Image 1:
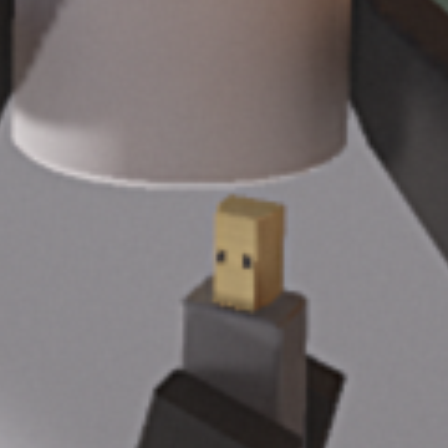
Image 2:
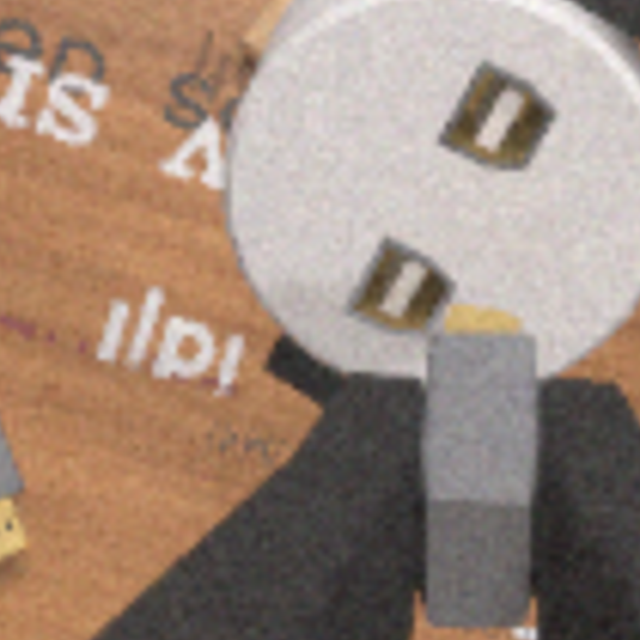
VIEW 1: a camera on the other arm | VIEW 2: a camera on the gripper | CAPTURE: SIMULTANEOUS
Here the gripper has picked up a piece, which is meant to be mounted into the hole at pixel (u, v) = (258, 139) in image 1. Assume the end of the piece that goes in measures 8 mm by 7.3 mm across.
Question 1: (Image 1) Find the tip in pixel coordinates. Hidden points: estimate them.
(246, 206)
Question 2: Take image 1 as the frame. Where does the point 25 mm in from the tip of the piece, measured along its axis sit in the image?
(242, 393)
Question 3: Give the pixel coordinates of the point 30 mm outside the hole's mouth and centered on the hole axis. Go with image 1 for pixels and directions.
(253, 351)
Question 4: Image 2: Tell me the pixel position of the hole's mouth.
(402, 293)
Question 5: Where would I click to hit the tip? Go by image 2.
(482, 340)
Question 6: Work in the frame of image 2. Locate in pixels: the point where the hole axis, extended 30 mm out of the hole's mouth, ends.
(383, 440)
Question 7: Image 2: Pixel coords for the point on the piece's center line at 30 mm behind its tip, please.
(478, 503)
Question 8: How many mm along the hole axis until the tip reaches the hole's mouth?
6.5 mm
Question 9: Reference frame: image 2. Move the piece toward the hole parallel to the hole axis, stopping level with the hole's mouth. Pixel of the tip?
(483, 312)
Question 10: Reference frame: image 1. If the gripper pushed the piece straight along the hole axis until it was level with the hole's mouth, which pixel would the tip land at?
(247, 157)
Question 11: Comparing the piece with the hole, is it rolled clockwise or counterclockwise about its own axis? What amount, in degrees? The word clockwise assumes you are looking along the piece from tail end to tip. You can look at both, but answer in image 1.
counterclockwise, 27 degrees
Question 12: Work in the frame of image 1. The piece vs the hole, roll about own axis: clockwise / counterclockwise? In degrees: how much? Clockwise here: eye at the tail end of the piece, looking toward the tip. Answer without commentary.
counterclockwise, 27 degrees
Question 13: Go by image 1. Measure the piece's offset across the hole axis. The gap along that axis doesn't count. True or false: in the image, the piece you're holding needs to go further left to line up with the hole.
False
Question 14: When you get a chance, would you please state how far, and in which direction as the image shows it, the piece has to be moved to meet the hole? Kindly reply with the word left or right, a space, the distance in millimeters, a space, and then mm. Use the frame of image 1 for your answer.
right 1.4 mm
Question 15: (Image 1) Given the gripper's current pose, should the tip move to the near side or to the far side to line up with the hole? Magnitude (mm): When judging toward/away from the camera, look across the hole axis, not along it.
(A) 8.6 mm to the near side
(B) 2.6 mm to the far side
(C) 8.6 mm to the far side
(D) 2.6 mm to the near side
C
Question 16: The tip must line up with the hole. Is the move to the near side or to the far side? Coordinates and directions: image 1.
far side
